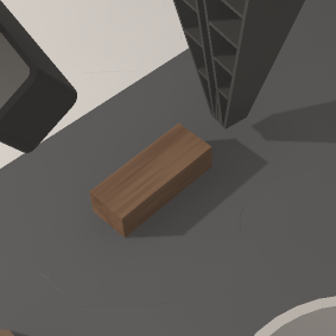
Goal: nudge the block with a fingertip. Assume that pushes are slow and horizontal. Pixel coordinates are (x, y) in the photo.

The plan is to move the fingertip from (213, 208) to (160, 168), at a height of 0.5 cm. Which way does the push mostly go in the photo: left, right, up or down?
left

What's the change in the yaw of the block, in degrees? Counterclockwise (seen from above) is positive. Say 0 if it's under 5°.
30
